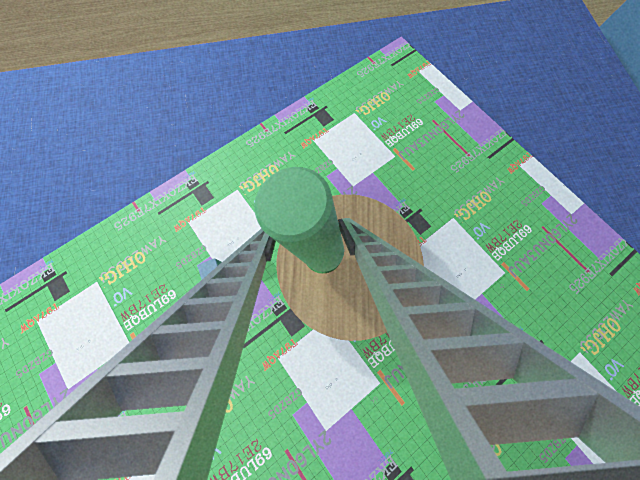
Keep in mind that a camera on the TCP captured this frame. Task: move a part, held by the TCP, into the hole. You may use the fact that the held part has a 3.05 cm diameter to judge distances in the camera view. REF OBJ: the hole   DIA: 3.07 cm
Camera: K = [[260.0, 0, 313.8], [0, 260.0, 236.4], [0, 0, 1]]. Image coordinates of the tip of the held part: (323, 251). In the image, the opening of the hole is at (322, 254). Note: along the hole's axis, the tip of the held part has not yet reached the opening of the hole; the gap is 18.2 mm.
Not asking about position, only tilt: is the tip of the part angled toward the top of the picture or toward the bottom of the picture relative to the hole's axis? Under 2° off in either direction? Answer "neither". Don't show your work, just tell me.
neither

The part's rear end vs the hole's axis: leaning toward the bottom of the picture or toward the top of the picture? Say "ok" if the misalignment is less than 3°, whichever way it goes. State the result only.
ok

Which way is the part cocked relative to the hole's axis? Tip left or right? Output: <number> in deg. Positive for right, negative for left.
9

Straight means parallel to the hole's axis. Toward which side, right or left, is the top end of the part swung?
left

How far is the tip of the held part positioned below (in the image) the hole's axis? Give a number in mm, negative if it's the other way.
1.2
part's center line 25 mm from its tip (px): (318, 243)
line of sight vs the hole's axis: 11°
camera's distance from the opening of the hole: 20.8 cm
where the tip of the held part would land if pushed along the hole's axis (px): (322, 255)
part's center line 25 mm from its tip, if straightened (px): (324, 243)
